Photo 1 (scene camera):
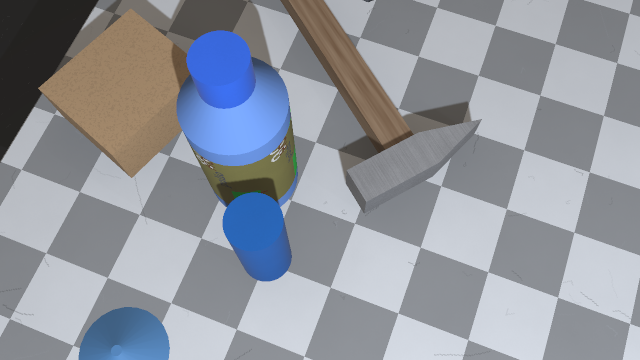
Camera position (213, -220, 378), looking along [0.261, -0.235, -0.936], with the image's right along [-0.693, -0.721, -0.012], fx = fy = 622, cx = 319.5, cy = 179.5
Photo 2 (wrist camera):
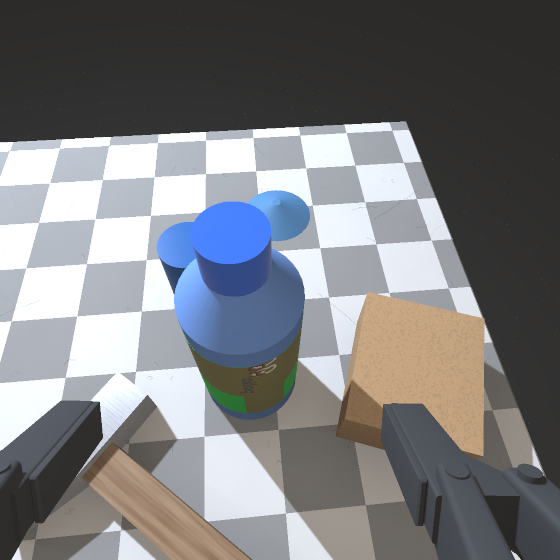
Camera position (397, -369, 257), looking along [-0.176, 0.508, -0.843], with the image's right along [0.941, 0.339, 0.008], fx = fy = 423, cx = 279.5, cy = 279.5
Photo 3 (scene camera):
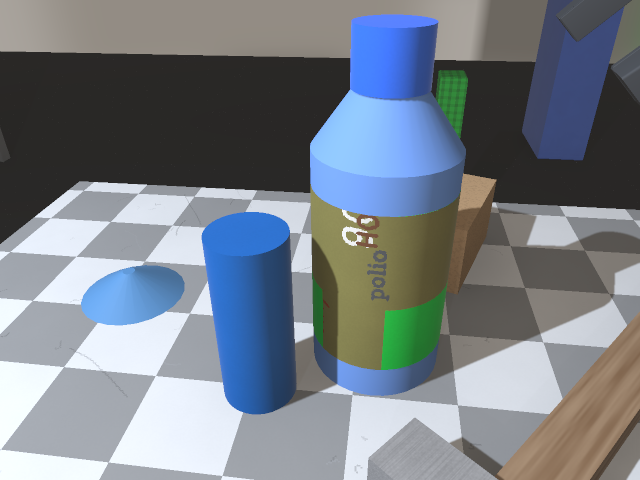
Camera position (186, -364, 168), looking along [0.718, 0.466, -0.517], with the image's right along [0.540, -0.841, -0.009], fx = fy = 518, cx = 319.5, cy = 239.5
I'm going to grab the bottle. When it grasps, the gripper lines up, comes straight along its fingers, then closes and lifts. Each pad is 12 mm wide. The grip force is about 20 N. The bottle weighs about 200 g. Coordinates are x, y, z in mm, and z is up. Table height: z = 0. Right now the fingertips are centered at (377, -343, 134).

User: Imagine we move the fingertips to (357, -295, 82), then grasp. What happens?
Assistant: It's held firmly, and lifts cleanly.

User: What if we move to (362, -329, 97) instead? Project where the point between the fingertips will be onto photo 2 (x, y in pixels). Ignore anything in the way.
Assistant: (226, 395)

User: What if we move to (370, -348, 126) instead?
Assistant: (215, 434)

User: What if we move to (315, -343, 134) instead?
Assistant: (58, 351)

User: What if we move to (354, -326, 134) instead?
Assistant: (194, 342)
